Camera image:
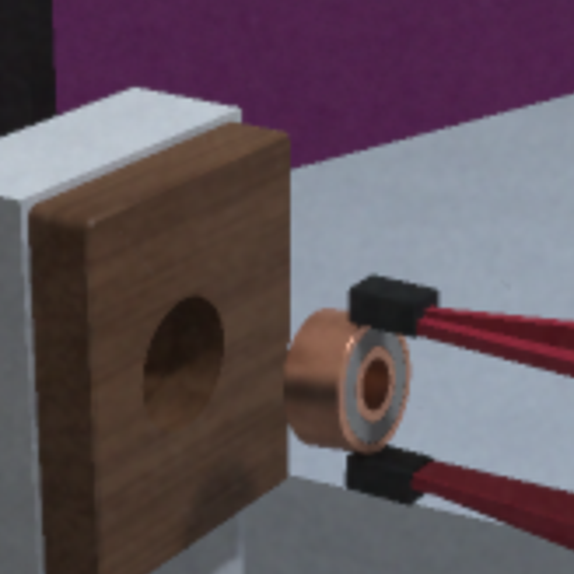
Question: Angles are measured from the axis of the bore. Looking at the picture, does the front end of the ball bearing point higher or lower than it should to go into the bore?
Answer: lower
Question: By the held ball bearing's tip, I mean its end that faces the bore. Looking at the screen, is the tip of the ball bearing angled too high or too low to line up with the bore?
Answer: Too low
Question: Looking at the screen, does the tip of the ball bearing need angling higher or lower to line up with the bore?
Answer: Higher
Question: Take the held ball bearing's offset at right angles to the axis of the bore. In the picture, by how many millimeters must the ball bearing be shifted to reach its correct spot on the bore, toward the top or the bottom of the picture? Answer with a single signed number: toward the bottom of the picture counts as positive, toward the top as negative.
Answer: +5.5 mm
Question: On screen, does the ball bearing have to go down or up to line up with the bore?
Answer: Down
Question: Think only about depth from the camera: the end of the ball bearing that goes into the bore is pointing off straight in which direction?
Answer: Away from the camera
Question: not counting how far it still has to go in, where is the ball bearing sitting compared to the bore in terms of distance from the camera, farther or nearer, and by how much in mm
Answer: farther, 13.7 mm
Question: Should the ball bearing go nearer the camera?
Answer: Yes
